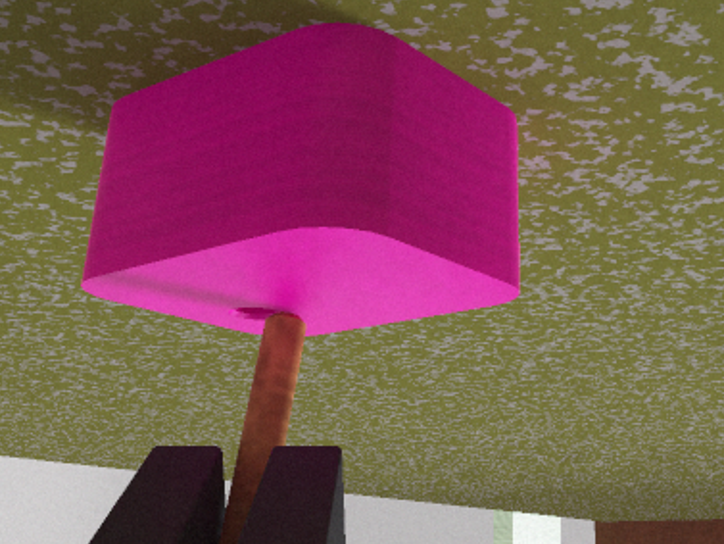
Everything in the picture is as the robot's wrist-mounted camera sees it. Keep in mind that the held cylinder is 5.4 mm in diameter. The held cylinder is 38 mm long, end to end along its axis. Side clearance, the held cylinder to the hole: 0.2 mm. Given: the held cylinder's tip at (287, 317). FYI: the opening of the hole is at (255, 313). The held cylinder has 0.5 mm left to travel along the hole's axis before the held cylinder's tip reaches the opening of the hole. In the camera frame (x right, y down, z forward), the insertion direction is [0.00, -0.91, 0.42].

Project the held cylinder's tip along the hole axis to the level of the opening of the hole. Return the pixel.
(287, 313)
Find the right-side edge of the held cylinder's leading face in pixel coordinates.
(300, 319)
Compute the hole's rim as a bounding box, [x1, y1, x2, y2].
[232, 308, 277, 318]
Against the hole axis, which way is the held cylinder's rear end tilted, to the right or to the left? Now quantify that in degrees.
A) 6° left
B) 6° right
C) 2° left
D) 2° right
A
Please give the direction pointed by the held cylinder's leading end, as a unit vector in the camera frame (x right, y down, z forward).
[0.07, -0.83, 0.56]
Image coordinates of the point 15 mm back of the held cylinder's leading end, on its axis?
(264, 432)
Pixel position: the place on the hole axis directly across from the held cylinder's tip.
(255, 317)
